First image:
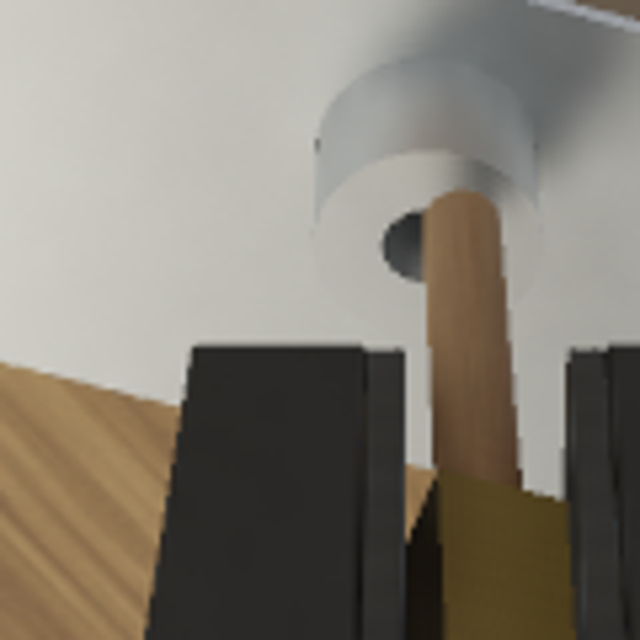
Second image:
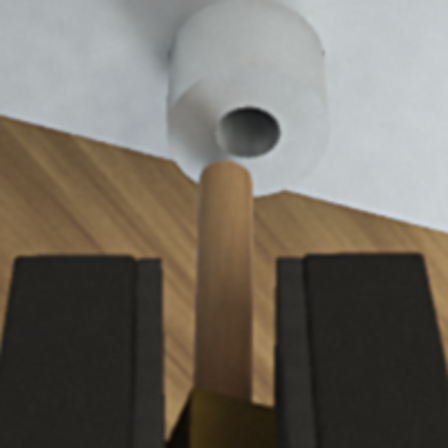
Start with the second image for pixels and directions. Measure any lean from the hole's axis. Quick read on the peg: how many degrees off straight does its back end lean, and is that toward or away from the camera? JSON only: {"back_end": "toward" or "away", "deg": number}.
{"back_end": "away", "deg": 2}
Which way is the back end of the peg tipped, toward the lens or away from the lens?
Away from the lens
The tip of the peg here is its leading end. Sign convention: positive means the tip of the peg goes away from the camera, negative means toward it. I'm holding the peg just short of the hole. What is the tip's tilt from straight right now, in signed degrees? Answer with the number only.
-2
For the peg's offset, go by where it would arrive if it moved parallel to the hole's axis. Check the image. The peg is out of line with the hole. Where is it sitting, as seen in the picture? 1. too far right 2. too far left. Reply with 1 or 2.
2
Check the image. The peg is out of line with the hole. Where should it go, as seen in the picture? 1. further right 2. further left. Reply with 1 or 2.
1
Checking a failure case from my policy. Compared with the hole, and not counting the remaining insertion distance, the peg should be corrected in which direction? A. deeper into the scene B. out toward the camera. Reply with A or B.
B
